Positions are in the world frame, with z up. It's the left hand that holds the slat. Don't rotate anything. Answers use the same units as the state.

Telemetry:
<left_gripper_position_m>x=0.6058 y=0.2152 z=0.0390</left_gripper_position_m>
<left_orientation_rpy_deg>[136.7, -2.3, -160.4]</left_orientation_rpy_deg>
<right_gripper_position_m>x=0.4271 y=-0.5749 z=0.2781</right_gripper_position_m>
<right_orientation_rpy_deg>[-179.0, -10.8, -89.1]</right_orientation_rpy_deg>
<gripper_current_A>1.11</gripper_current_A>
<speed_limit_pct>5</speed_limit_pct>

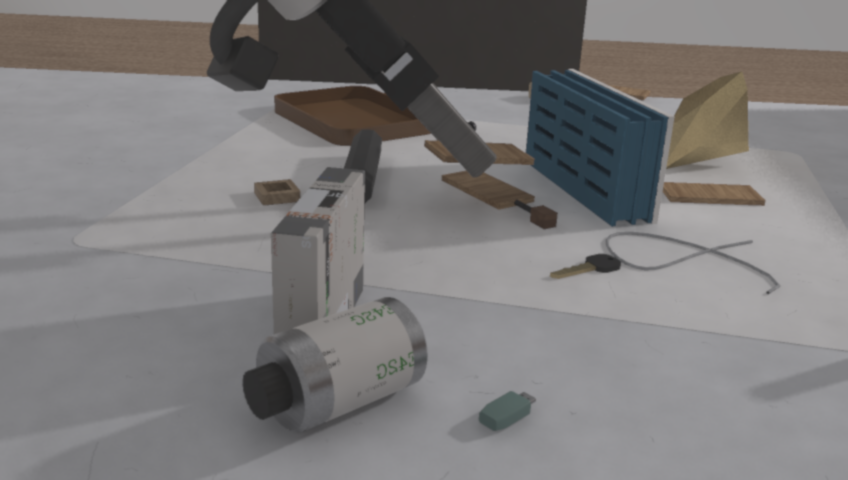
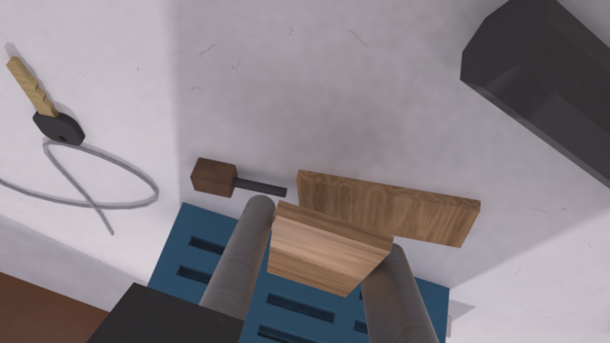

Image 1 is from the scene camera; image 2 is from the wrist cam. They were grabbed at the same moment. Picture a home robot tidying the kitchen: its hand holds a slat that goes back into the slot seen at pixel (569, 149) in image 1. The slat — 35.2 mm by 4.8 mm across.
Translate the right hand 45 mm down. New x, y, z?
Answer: x=0.4271 y=-0.5749 z=0.2331
